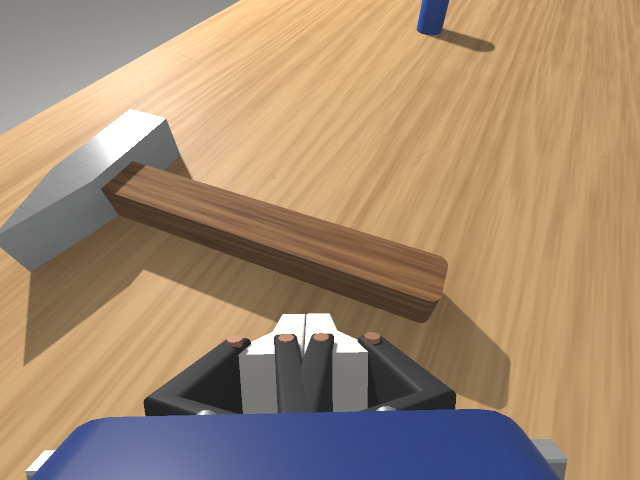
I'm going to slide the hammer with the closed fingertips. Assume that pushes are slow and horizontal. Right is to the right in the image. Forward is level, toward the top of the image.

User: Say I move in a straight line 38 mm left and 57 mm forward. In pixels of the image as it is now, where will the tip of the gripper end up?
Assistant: (229, 221)

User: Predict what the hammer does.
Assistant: It slides, and turns counterclockwise by about 10° (seen from above).
